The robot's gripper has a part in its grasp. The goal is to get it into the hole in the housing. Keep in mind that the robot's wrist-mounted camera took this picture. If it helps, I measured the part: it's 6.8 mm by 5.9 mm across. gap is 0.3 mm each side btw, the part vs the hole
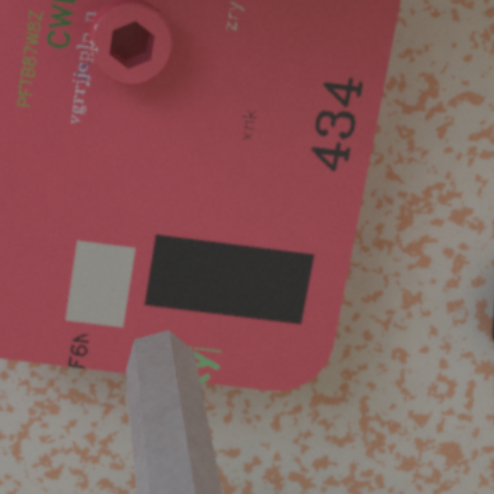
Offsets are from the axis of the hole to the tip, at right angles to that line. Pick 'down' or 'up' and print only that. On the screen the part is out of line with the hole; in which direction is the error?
down
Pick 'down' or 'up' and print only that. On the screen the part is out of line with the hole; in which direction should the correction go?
up
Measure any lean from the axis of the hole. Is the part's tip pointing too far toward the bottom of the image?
No
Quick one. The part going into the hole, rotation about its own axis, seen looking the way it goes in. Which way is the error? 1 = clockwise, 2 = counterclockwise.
1
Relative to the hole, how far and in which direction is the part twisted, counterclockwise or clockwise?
It's twisted 5° clockwise.
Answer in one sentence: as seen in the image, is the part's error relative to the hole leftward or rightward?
Its error is leftward.
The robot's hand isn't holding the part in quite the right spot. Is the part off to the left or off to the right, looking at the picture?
It's off to the left.
